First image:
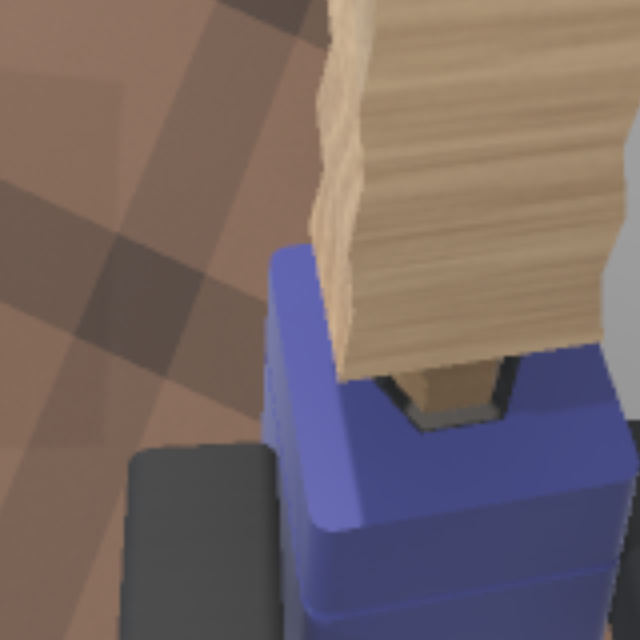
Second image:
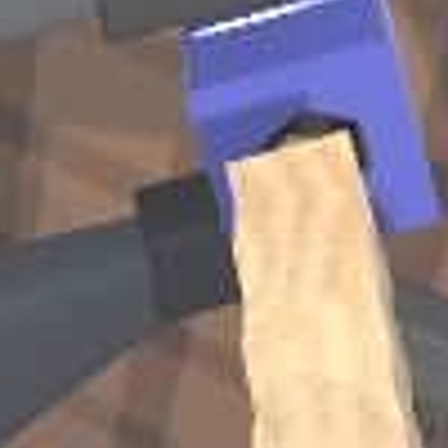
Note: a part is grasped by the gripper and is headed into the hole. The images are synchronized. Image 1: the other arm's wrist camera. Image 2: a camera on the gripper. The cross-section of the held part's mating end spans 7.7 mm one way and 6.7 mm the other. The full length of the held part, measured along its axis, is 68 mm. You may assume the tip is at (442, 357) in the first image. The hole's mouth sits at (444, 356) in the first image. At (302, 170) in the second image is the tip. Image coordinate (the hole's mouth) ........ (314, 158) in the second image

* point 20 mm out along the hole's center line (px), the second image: (342, 331)
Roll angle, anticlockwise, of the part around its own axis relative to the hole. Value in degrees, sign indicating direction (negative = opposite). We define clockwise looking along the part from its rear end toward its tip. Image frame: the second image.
0.0
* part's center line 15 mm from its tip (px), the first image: (463, 176)
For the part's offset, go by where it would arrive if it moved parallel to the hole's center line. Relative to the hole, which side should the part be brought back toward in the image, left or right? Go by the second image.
Right
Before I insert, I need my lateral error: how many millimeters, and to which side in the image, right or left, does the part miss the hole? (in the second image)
1.2 mm, left
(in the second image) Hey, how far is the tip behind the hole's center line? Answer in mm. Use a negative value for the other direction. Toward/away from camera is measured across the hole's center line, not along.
-0.4
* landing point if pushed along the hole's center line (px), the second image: (300, 157)
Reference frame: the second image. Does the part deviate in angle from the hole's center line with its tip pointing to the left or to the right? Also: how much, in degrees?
0.0 degrees
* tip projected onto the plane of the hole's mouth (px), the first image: (440, 375)
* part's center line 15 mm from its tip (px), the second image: (321, 298)
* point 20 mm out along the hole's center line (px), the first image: (472, 114)
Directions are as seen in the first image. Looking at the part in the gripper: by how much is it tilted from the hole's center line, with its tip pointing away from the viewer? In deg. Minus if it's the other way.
0.0
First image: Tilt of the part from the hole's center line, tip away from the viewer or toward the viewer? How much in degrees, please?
0.0 degrees
